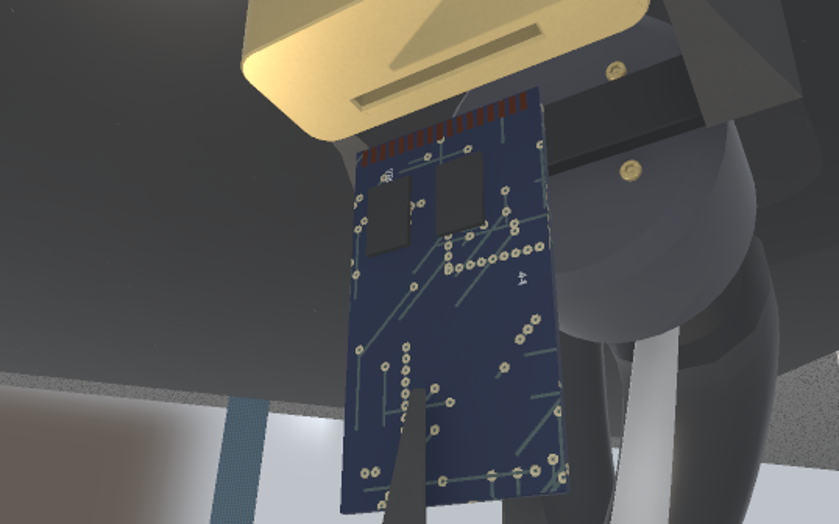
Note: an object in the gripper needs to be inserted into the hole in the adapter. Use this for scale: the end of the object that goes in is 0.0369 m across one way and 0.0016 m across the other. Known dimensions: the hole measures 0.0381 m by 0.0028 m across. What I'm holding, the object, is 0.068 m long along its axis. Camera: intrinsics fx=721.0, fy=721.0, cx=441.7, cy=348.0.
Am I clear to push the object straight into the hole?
Yes. It's lined up and straight, so push it straight in.
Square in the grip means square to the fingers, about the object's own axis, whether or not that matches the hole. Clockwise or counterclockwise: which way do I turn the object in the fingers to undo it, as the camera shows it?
clockwise
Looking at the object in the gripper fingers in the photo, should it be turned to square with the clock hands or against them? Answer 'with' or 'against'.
with
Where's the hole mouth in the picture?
(442, 70)
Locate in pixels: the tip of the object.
(444, 123)
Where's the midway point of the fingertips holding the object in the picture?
(462, 391)
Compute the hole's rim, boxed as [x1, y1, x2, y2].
[353, 25, 542, 109]
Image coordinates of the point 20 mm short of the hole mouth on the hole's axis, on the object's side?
(443, 160)
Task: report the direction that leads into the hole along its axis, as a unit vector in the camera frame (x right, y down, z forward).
[-0.01, -0.93, 0.37]
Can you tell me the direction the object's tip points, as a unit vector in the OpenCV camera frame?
[-0.01, -0.93, 0.37]
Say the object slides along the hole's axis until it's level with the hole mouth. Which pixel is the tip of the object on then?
(443, 71)
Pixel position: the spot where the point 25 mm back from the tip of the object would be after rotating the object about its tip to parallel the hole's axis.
(445, 245)
